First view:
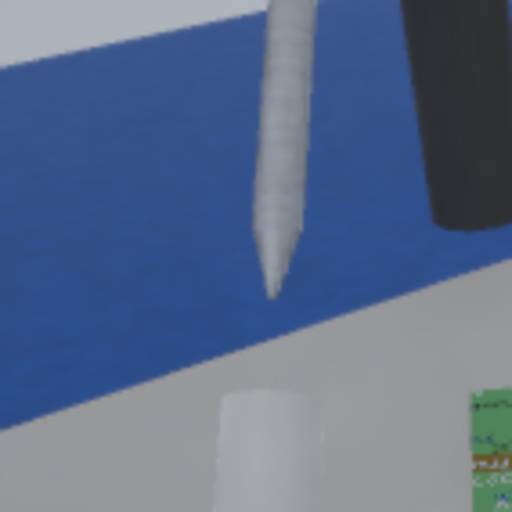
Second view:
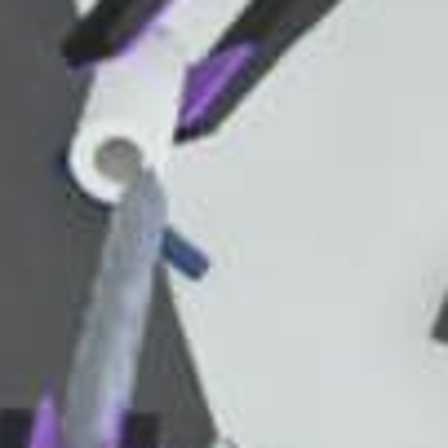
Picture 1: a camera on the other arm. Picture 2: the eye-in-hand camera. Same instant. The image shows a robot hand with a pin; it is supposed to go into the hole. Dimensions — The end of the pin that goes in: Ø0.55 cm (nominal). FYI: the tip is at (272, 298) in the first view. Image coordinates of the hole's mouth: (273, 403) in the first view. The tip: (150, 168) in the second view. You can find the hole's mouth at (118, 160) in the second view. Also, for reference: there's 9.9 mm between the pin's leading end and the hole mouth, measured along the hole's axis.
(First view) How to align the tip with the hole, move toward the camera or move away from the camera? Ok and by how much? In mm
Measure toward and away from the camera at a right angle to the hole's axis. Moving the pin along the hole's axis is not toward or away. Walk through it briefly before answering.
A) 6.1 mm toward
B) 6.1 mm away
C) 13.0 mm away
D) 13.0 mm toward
The first view: tip at (272, 298), hole at (273, 403)
The second view: tip at (150, 168), hole at (118, 160)
Let g be the gap along the axis, d the offset away from the first view's camera, and s the offset to the right in the first view
s ≈ -0.9 mm
In the first view it looks 11.1 mm out along the axis: 0.97 g - 0.25 d = 11.1
In the second view it looks 0.0 mm out along the axis: 0.45 g + 0.79 d - 0.42 s = 0.0
Solving: g = 9.9 mm, d = -6.1 mm
Final answer: B
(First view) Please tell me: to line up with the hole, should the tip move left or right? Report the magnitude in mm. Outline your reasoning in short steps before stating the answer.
Tip at (272, 298), hole at (273, 403)
Gap along the axis ≈ 9.9 mm
Pushed straight in, it lands at (266, 388)
Its miss has a component of 8.4 px left
Scale that way ≈ 9.45 px/mm
Offset = 8.4 / 9.45 = 0.9 mm
Final answer: right, 0.9 mm
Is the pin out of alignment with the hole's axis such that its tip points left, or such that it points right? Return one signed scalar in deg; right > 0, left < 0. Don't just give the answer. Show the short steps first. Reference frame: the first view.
Tip at (272, 298)
30 mm back along its center line: (289, 44)
If it were straight, that would be at (289, 44)
The difference has a component of 0.0 px left
At about 8.98 px/mm, that's 0.0 / 8.98 = 0.0 mm
Its back end leans asin(0.0 / 30) = 0° that way
Final answer: 0
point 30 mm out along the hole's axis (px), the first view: (290, 148)
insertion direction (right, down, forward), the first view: [-0.04, 0.96, -0.28]
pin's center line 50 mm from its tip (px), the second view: (93, 417)
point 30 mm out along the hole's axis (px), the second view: (85, 285)
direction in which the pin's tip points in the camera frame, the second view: [0.05, -0.44, 0.90]
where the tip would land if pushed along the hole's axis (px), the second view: (158, 131)
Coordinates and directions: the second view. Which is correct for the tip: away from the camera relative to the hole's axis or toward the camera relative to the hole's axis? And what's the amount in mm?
toward, 4.9 mm
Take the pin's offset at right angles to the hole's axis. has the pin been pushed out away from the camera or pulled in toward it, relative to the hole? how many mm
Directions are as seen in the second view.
pulled in toward the camera, 4.9 mm
